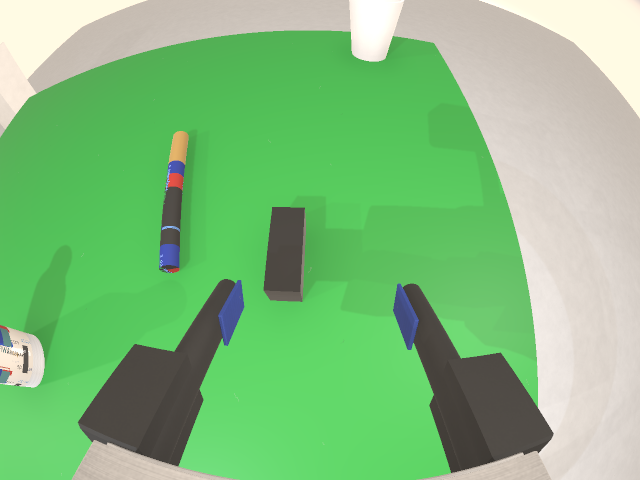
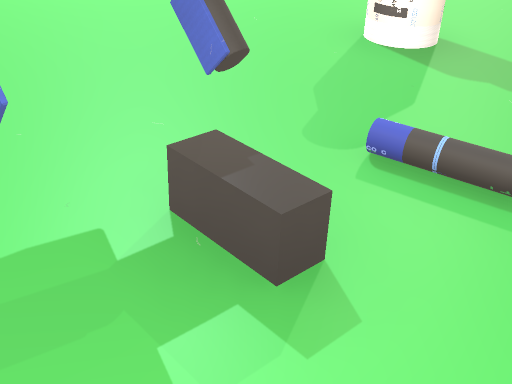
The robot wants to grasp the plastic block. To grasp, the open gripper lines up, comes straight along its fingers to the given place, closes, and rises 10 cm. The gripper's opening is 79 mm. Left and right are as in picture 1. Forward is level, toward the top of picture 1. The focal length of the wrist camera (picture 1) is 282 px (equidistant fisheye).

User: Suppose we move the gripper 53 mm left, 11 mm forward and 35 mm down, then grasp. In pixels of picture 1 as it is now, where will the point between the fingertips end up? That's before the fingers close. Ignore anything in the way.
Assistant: (237, 290)

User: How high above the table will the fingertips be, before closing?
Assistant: 14 mm

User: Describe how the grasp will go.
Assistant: A finger hits the plastic block on the way in.

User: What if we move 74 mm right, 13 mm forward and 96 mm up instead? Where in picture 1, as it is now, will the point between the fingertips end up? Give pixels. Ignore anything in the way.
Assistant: (565, 161)

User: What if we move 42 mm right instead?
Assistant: (399, 295)

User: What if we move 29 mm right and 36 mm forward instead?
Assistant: (370, 233)

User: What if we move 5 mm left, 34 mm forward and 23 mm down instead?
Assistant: (311, 252)
